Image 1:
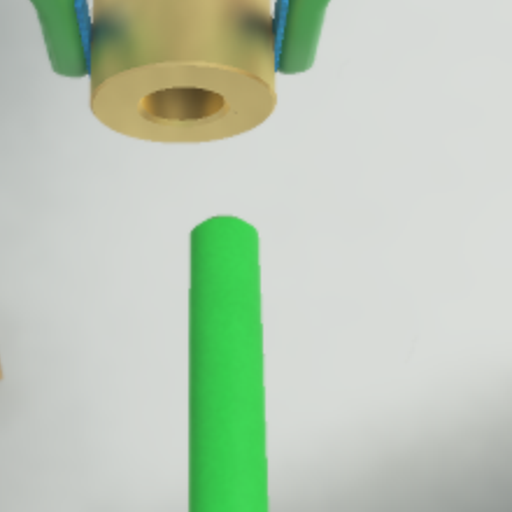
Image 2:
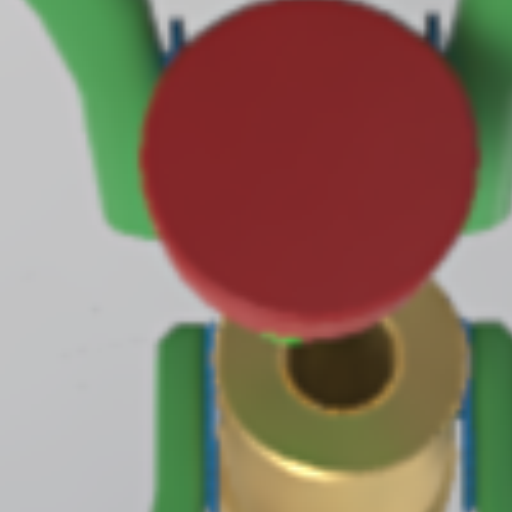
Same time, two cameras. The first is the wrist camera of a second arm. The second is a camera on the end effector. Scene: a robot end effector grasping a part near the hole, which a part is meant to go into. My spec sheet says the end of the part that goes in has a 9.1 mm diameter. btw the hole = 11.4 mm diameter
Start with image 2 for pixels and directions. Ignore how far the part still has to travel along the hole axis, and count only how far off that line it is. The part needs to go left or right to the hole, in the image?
Right

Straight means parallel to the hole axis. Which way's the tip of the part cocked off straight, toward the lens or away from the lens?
Away
